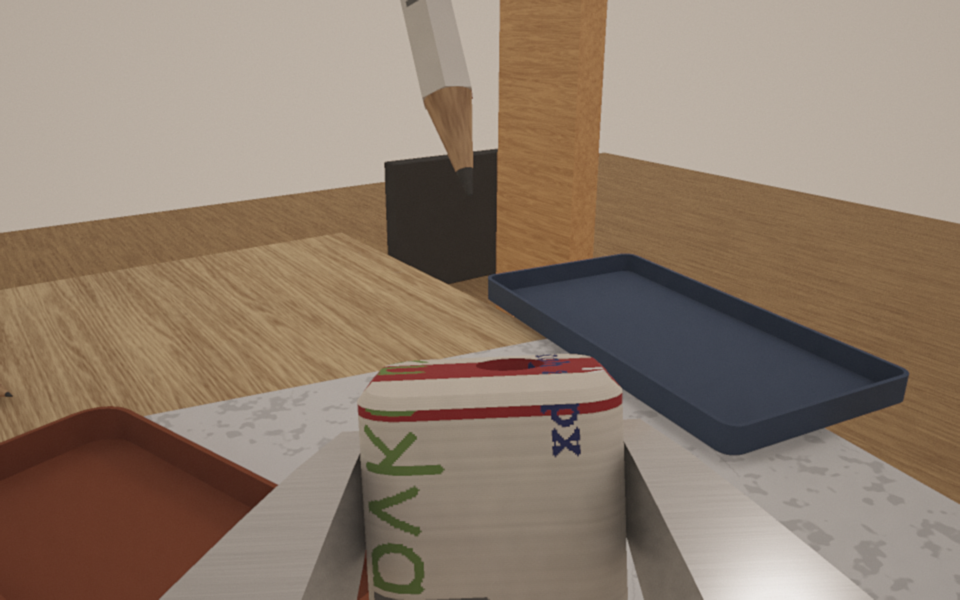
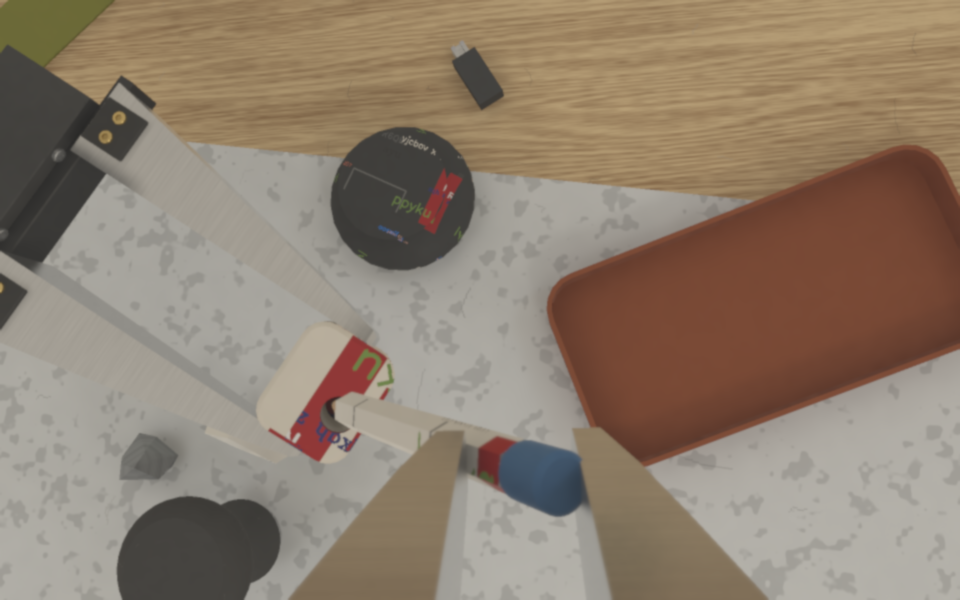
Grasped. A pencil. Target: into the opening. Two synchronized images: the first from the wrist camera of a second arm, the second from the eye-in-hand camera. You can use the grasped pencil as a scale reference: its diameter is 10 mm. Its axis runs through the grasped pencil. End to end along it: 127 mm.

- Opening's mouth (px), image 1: (510, 364)
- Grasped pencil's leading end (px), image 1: (470, 194)
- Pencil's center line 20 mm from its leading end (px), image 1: (445, 86)
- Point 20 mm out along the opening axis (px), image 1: (505, 252)
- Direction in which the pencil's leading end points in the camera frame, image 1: [0.22, 0.96, -0.17]
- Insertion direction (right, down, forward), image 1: [0.05, 0.99, 0.10]
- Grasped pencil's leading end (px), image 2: (333, 403)
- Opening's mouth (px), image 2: (338, 415)
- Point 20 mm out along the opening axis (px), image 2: (335, 423)
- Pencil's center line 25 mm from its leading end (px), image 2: (358, 412)
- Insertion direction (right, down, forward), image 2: [-0.14, 0.02, 0.99]
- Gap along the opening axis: 30.1 mm
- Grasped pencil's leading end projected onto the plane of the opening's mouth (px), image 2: (337, 393)
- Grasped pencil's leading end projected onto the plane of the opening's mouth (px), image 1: (478, 369)

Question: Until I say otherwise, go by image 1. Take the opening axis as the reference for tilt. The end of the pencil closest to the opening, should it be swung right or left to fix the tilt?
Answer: It should be swung left.

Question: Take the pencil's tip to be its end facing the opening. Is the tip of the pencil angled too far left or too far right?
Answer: Too far right

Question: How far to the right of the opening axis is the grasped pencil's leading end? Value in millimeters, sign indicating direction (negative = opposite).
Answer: -5.6

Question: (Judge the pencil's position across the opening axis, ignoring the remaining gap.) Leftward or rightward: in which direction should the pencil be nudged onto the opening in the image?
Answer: Rightward

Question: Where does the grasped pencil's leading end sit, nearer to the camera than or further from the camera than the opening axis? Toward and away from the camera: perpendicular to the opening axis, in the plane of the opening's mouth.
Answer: Nearer

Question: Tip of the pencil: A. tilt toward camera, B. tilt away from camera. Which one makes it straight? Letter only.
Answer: B

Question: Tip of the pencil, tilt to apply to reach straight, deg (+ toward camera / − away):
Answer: -15°
